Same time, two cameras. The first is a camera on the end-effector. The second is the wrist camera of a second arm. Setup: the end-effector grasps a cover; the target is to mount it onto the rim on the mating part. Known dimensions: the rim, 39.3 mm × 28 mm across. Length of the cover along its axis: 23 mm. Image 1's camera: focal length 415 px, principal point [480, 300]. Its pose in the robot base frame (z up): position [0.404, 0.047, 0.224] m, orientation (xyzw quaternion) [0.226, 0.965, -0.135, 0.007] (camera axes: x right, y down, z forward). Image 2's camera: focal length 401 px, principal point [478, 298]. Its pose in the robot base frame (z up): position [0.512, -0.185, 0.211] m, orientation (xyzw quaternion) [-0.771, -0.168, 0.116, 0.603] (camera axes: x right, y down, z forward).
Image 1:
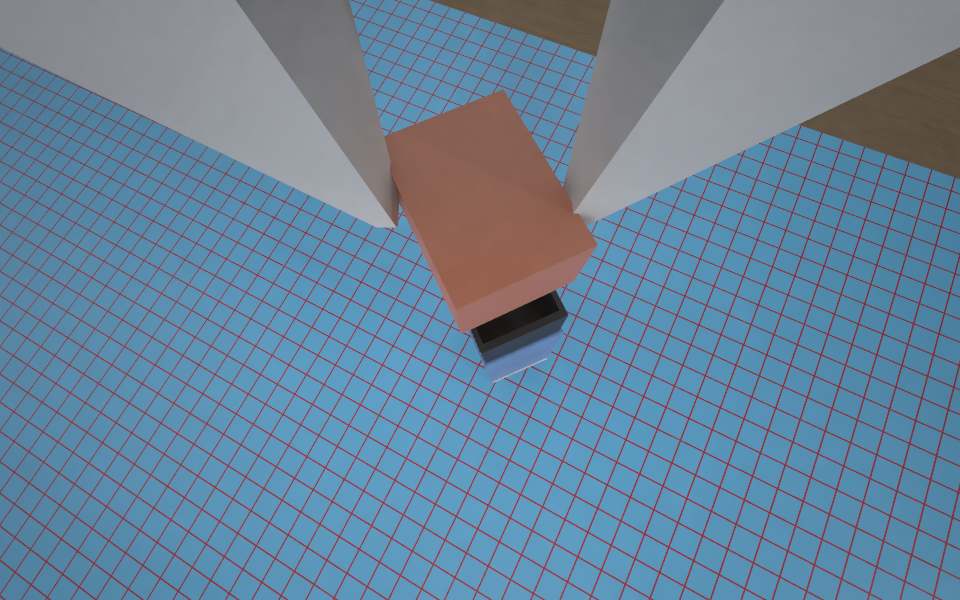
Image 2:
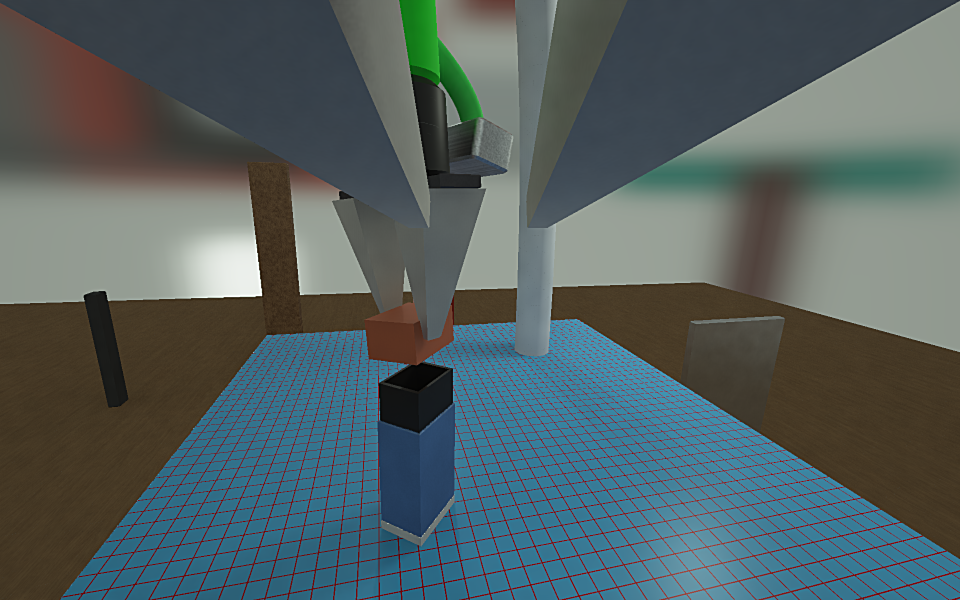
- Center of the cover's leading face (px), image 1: [481, 236]
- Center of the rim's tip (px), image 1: [497, 276]
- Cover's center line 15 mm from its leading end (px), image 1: [481, 208]
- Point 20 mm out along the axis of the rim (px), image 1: [495, 252]
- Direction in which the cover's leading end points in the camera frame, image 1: [0.00, 0.29, 0.96]
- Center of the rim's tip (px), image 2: [417, 375]
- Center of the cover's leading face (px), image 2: [413, 349]
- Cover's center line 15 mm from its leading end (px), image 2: [411, 325]
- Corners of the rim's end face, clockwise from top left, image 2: [378, 383], [416, 360], [453, 368], [418, 394]
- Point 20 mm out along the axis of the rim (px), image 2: [417, 344]
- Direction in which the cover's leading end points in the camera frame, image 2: [0.05, 0.98, 0.21]
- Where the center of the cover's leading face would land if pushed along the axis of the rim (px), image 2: [414, 379]
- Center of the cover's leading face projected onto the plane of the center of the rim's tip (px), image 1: [485, 262]
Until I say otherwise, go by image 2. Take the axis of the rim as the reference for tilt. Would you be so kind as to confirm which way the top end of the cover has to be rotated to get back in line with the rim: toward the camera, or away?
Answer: Toward
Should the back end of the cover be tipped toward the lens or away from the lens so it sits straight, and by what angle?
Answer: Toward the lens, 3°
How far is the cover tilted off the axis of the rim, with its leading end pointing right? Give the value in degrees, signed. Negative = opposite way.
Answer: +4
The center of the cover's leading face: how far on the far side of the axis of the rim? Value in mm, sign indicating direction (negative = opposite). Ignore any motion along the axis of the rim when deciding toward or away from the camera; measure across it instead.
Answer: -5.5
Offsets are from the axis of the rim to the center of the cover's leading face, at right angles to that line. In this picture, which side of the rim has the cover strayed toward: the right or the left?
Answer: It has strayed toward the left.
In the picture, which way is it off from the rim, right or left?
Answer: left
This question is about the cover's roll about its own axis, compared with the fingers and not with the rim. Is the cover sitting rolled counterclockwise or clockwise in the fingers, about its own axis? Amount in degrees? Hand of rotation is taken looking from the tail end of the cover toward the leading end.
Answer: 26 degrees counterclockwise
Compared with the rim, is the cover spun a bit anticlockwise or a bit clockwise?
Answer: anticlockwise
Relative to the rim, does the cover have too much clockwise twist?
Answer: No.
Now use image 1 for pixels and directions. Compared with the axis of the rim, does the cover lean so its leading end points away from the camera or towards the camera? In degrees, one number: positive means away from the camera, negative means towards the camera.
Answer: -1
